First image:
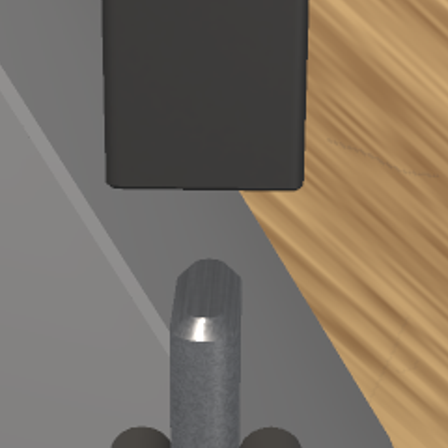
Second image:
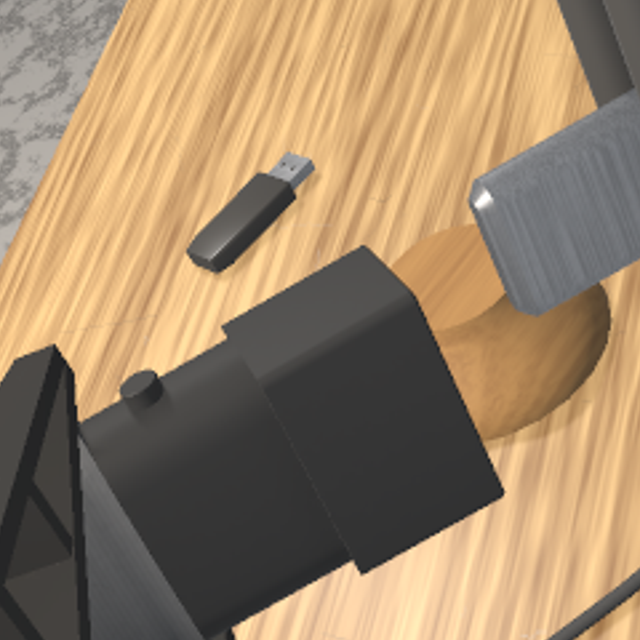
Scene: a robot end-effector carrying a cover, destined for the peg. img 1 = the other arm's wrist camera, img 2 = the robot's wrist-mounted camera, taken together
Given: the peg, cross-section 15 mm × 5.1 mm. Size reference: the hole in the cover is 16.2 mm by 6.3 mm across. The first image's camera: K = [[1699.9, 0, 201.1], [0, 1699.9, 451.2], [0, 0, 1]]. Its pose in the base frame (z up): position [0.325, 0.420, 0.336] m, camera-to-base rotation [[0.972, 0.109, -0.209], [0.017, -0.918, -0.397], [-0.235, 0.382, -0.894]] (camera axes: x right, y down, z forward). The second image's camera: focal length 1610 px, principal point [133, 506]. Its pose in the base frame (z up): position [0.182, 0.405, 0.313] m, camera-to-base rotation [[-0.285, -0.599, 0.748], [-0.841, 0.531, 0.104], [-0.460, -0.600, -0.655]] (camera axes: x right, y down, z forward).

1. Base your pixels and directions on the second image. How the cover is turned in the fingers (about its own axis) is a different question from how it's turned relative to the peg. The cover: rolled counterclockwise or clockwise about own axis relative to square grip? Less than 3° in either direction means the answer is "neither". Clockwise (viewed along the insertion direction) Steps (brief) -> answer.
Across its leading end, its midline runs from [387, 265] to [479, 465]
Square in the fingers, that would run from [393, 272] to [473, 458]
So it's rolled about 7° counterclockwise
Answer: Counterclockwise
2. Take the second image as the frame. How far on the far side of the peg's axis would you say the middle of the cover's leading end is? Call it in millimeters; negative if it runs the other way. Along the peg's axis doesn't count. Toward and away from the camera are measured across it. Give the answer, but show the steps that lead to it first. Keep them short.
The second image: leading end at [435, 369], peg at [494, 256]
The first image: leading end at [210, 142], peg at [206, 287]
Let g be the gap along the axis, d the offset away from the second image's camera, and s the offset downward in the second image
s ≈ 6.5 mm
In the second image it looks 9.7 mm out along the axis: 0.98 g + 0.2 d = 9.7
In the first image it looks 0.2 mm across the axis (right is positive): 0.88 d - 0.47 s = 0.2
Solving: g = 9.1 mm, d = 3.7 mm
Answer: +3.7
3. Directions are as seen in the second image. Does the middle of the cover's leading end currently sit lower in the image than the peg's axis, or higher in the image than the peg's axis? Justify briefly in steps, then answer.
Leading end at [435, 369], peg at [494, 256]
Gap along the axis ≈ 9.1 mm
Pushed straight on, it lands at [521, 321]
Its miss has a component of 69.9 px toward the bottom of the picture
Scale that way ≈ 10.79 px/mm
Offset = 69.9 / 10.79 = 6.5 mm
Answer: Lower
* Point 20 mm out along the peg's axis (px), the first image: [208, 24]
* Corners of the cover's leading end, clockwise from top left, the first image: [130, 99], [300, 102], [303, 193], [104, 190]
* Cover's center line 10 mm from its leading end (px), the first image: [210, 13]
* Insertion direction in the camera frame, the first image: [0.00, 0.89, 0.45]
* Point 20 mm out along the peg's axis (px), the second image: [302, 364]
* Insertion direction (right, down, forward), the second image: [0.87, -0.49, -0.06]
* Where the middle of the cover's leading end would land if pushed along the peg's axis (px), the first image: [209, 253]
